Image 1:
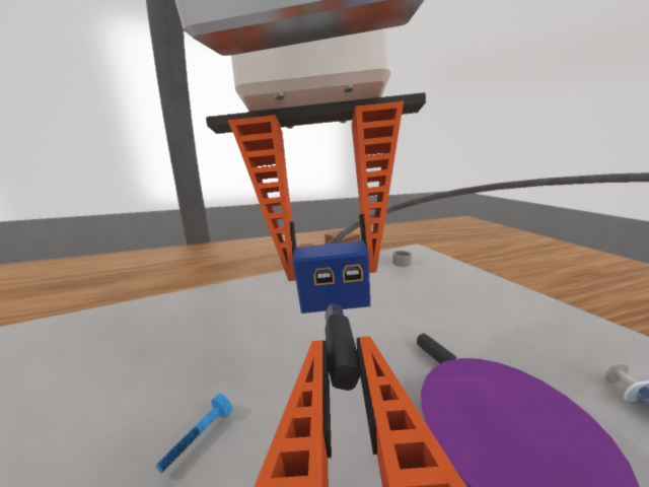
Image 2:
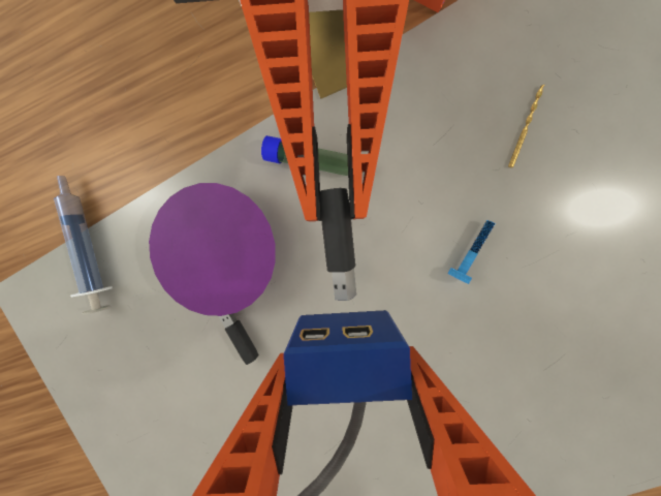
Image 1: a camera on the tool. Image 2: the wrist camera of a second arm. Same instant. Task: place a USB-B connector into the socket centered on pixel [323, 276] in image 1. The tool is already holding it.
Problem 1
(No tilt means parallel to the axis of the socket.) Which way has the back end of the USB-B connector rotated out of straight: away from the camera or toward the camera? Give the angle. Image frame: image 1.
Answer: Toward the camera, 3°

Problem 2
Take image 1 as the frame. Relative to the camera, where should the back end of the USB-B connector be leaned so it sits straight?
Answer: Away from the camera

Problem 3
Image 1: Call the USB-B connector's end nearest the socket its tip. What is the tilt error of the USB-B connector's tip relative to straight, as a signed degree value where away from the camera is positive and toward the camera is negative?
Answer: +3°

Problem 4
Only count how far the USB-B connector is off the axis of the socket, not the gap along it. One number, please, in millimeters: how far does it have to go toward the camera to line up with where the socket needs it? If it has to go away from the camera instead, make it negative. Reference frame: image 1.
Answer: +16 mm

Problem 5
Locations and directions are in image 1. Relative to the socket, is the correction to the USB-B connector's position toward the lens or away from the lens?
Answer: Toward the lens

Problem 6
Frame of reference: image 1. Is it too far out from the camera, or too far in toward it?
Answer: Too far out from the camera, 16 mm.

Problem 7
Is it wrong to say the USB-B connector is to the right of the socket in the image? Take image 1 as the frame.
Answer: No

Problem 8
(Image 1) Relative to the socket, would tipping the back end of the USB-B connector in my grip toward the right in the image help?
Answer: No

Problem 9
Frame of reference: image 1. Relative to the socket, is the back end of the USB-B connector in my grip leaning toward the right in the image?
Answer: Yes

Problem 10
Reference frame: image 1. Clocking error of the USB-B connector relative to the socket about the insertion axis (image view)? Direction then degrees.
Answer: CW 23 deg

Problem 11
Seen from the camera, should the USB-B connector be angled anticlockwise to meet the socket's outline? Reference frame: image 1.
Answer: Yes
